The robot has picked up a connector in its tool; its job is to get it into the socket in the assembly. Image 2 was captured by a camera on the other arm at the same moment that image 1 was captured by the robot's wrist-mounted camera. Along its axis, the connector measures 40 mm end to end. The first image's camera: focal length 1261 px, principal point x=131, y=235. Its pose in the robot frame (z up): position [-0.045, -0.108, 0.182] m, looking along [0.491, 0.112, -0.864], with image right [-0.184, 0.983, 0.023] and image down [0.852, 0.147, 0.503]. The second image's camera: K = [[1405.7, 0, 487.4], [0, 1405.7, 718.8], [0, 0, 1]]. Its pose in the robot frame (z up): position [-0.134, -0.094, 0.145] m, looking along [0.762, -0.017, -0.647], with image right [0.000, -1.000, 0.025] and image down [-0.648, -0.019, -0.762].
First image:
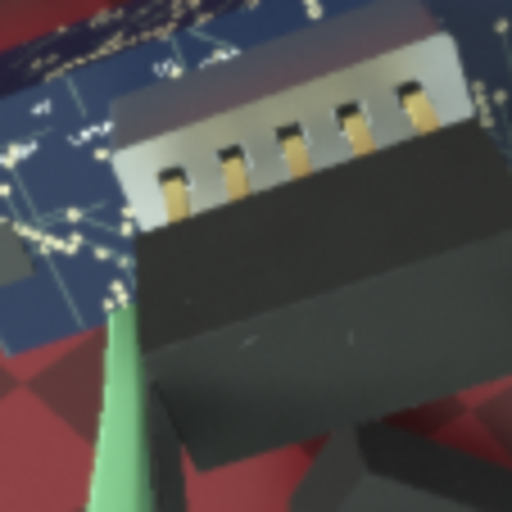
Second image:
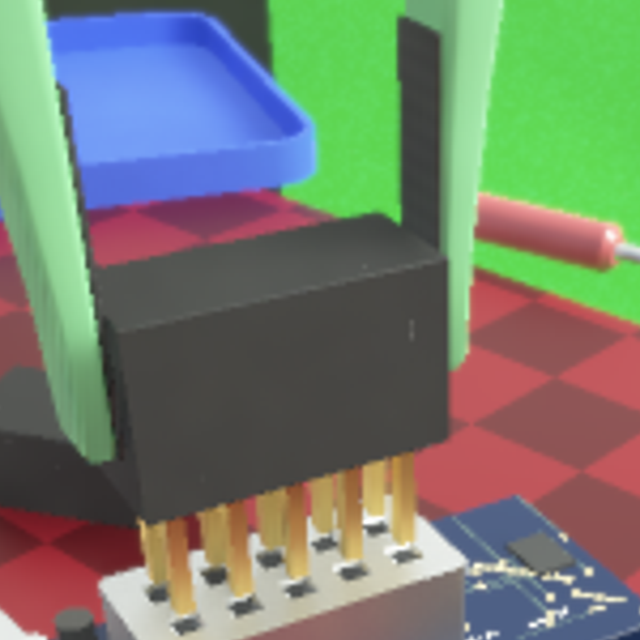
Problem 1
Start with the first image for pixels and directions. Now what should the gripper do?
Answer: It's lined up and straight, so push it straight in.
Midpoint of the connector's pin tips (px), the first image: x=303, y=172
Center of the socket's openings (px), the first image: x=300, y=164
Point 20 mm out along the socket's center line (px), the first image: x=324, y=242
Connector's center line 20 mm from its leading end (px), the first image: x=328, y=252
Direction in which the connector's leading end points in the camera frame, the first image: [-0.02, -0.50, 0.86]
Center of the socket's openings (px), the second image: x=285, y=572
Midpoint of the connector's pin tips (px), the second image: x=284, y=558
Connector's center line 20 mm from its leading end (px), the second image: x=273, y=424
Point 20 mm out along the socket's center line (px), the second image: x=274, y=439
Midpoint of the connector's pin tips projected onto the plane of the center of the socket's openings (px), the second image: x=285, y=572
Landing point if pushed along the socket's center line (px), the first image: x=301, y=164
